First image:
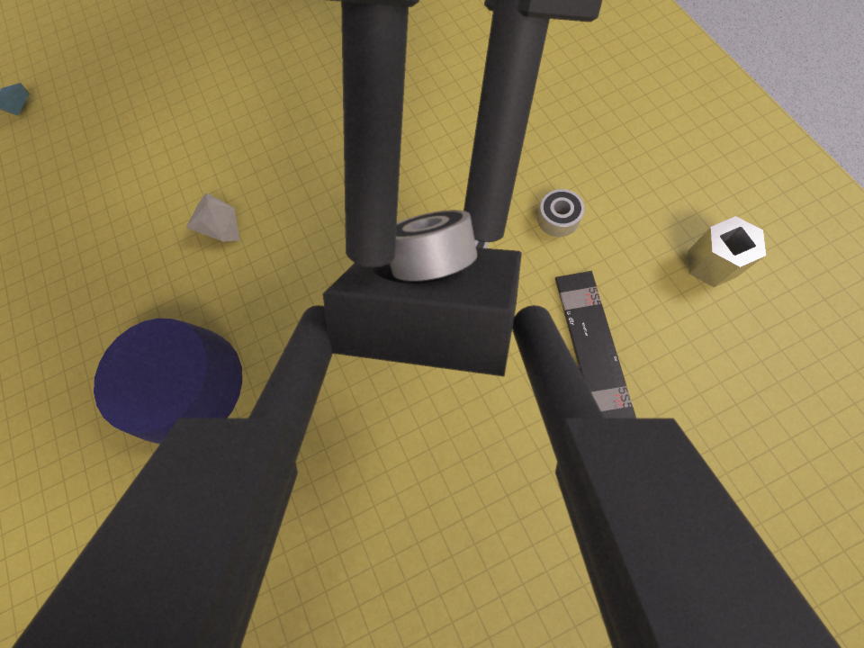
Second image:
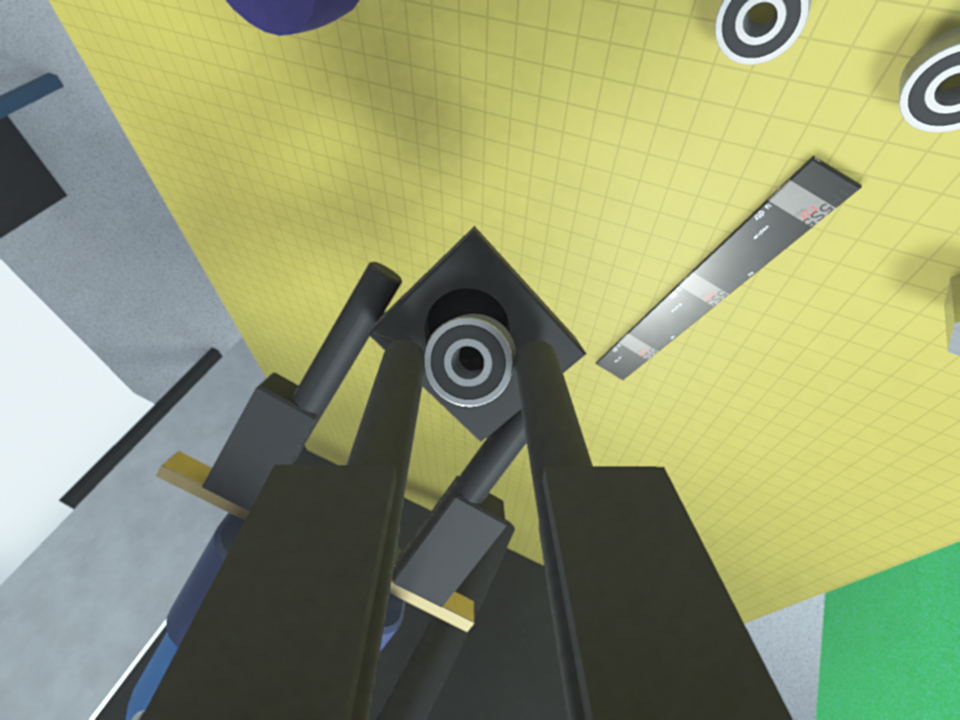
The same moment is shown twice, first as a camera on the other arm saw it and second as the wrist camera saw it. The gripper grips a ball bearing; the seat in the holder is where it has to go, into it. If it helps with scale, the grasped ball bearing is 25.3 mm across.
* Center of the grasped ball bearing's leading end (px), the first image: (434, 262)
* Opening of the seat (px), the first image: (415, 266)
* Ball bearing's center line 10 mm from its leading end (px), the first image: (426, 229)
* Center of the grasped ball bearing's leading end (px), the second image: (474, 356)
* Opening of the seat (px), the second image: (467, 330)
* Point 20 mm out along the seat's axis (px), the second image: (465, 350)
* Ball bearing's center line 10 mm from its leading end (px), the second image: (468, 361)
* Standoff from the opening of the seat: 3 mm
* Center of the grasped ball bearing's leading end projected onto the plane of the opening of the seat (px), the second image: (474, 353)
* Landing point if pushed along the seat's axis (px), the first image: (434, 271)
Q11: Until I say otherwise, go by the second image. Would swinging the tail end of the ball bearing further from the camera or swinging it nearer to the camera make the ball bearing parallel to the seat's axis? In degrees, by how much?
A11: Further, 8.6°
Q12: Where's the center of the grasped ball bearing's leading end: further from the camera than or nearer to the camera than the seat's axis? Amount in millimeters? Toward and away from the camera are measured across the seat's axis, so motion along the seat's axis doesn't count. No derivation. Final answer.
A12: Further, 7 mm
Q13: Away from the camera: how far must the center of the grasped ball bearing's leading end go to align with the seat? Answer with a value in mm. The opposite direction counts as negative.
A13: -7
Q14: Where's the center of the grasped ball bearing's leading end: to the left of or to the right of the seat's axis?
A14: Right
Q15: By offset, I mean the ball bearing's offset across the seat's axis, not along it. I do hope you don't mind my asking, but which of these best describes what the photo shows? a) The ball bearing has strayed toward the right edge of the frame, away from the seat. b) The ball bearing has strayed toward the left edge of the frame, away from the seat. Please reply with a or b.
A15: a
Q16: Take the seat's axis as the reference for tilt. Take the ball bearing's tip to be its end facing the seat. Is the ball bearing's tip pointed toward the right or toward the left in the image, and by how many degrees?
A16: Toward the right, 9.2°
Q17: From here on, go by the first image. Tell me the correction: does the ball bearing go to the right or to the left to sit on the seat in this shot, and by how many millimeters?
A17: To the left, 6 millimeters
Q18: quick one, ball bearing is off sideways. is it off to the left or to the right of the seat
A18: to the right
